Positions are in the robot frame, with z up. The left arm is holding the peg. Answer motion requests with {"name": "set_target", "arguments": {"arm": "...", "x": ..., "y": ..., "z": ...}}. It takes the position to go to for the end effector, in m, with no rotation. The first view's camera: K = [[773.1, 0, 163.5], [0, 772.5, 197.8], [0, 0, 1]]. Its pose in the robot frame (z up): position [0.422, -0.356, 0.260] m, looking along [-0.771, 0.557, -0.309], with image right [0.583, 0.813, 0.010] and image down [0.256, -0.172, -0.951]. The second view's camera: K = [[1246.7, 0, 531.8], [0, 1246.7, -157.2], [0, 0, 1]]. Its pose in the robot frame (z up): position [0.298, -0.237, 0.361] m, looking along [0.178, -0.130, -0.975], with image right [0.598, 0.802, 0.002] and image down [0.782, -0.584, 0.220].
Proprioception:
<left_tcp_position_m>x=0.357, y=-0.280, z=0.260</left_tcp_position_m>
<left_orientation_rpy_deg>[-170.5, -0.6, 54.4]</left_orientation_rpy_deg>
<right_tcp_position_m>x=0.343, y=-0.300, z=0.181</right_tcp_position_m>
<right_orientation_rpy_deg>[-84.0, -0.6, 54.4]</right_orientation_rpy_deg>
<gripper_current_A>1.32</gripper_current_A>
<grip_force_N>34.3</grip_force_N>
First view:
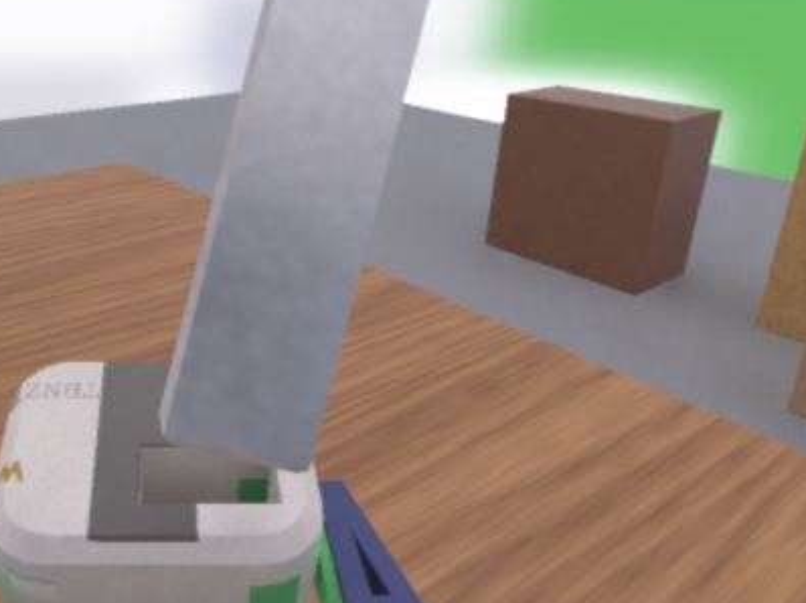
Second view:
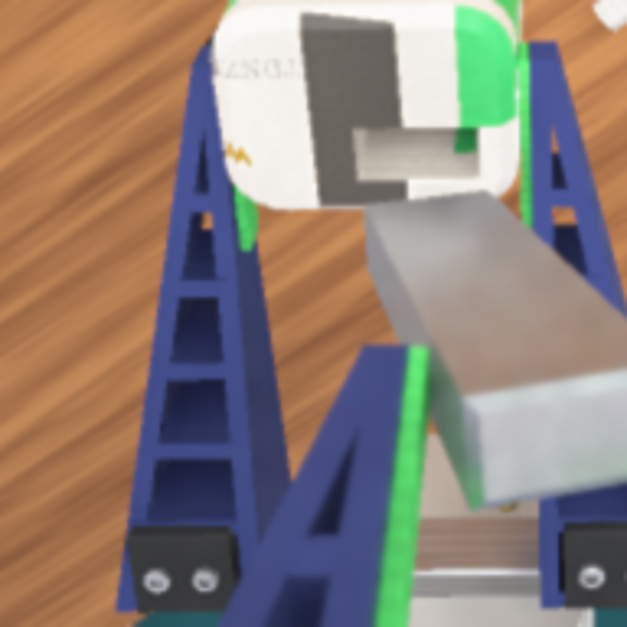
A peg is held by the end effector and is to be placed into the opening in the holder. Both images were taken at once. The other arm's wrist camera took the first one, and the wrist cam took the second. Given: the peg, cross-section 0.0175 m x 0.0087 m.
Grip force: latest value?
34.3 N
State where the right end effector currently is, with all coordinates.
x=0.343, y=-0.300, z=0.181
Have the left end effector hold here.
{"name": "set_target", "arguments": {"arm": "left", "x": 0.357, "y": -0.280, "z": 0.260}}
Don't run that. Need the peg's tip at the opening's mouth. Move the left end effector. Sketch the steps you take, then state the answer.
Now at x=0.357, y=-0.280, z=0.260
Move by x=-0.007, y=0.002, z=-0.009
x: 0.357 - 0.007 = 0.350
y: -0.280 + 0.002 = -0.278
z: 0.260 - 0.009 = 0.251
Final answer: {"name": "set_target", "arguments": {"arm": "left", "x": 0.350, "y": -0.278, "z": 0.251}}
